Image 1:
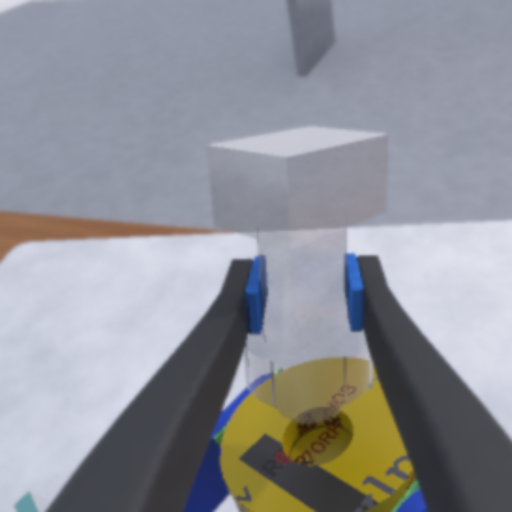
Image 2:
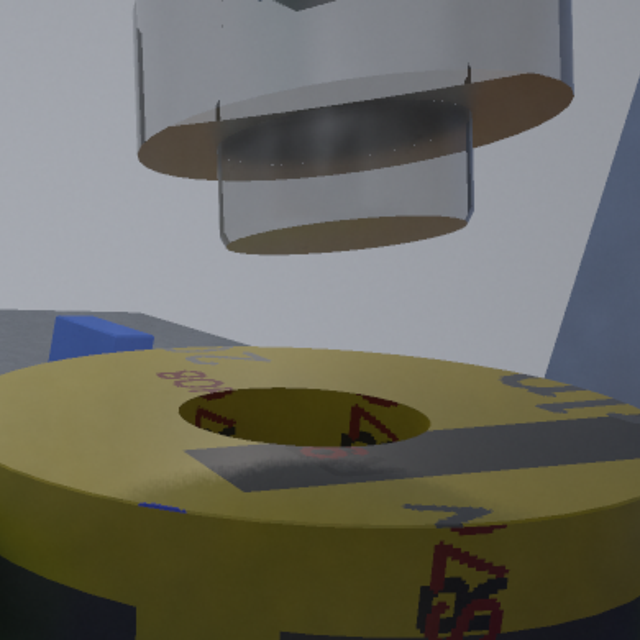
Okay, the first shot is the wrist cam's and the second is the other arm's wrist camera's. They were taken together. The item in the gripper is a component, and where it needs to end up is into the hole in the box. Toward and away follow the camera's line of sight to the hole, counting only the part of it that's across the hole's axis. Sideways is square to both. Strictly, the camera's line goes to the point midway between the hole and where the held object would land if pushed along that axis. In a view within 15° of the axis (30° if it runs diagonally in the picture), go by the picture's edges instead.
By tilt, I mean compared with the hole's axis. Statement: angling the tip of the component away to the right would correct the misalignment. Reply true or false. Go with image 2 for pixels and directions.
false
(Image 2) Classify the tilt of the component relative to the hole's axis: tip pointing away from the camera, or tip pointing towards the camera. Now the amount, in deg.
towards, 13 degrees
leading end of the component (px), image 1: [309, 400]
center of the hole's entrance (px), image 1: [317, 434]
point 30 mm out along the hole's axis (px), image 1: [287, 337]
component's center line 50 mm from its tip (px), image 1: [301, 181]
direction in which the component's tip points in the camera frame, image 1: [0.03, 0.93, 0.36]
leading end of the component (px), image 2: [341, 237]
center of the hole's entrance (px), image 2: [299, 414]
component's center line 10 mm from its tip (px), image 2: [337, 95]
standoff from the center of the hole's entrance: 12.9 mm
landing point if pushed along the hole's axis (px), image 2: [327, 414]
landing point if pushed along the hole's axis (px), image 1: [322, 439]
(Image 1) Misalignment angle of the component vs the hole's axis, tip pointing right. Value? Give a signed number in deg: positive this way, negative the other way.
-13
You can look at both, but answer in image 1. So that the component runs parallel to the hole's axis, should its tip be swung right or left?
right
